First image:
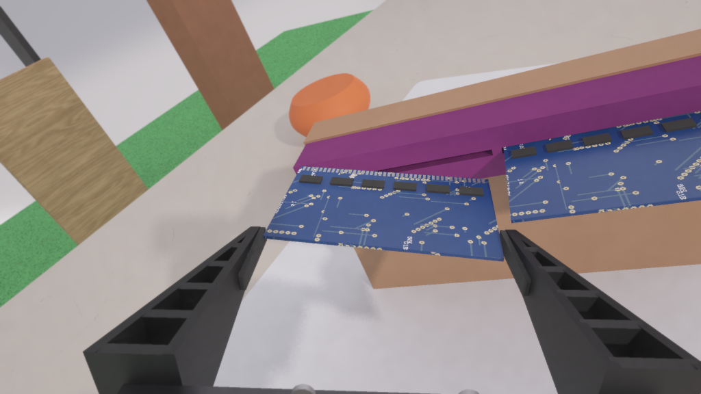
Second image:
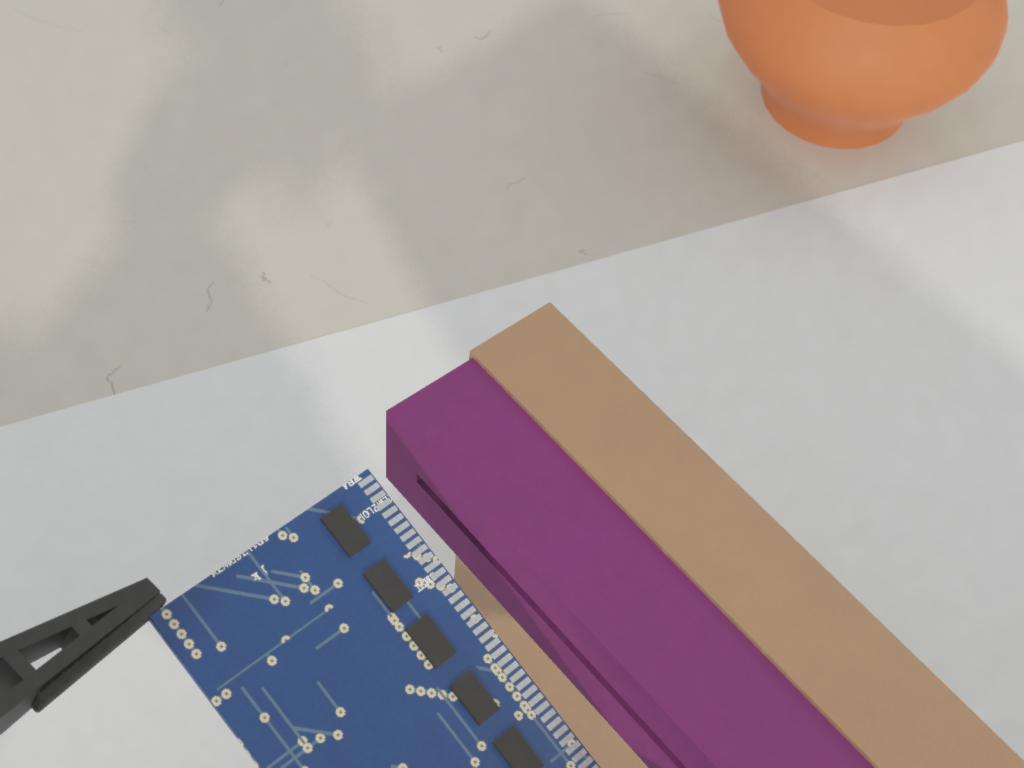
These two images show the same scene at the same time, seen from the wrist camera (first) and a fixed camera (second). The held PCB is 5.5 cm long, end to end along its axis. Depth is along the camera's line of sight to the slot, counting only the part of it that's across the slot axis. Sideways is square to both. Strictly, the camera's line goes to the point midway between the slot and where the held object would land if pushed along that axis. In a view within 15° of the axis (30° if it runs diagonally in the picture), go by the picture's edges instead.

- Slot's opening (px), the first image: [400, 169]
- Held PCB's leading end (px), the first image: [391, 173]
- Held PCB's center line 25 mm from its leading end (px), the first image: [386, 202]
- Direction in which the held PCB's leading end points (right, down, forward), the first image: [0.16, -0.53, 0.83]
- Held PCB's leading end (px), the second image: [496, 636]
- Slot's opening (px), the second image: [544, 617]
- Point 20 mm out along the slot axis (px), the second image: [470, 670]
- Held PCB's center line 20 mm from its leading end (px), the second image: [424, 692]
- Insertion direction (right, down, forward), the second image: [0.77, -0.48, 0.42]
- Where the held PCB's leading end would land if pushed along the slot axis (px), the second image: [546, 601]
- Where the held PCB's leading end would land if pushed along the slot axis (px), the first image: [395, 158]
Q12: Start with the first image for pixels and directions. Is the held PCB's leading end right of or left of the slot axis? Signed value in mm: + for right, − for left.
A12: -3.3
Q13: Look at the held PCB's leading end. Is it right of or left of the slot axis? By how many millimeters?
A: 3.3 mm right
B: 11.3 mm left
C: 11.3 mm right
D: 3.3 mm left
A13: D
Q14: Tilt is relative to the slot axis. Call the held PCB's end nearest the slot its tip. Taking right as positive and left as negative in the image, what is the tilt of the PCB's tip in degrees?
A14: -2°
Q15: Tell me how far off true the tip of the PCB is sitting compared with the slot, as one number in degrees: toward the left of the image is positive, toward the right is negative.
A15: 2°
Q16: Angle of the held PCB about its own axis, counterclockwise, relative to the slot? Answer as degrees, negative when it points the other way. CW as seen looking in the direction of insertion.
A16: -19
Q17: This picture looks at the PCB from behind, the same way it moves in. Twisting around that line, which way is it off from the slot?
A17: Clockwise.
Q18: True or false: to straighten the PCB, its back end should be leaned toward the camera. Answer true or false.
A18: false
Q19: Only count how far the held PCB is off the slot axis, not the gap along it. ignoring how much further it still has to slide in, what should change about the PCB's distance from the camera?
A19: make it farther
